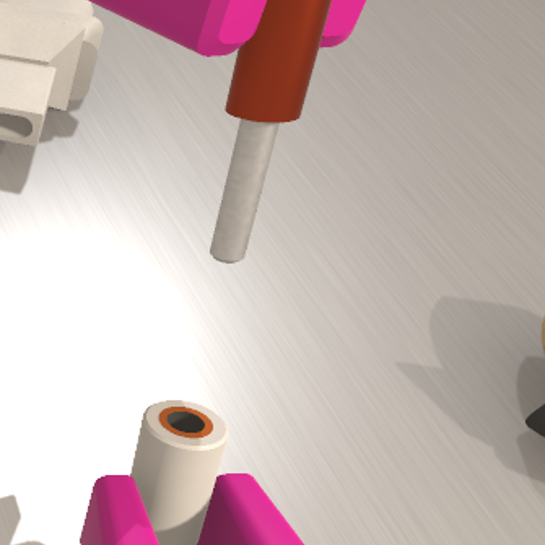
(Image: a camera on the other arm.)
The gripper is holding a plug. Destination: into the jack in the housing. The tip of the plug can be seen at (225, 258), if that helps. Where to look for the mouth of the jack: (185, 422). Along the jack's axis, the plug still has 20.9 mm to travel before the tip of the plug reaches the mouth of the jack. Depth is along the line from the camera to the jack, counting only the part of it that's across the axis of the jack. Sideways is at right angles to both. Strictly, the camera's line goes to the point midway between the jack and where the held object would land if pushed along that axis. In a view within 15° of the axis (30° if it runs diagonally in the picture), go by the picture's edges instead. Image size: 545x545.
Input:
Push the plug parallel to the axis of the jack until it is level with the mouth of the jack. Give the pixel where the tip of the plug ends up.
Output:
(191, 396)

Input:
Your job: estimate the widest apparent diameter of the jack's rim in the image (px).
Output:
39 px

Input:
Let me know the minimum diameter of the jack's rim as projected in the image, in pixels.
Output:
20 px

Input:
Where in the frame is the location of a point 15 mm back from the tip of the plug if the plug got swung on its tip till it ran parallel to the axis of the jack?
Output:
(255, 138)

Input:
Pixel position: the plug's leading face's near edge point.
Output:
(224, 262)

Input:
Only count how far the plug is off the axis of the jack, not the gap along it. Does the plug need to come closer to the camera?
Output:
Yes.

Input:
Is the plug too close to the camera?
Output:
No.
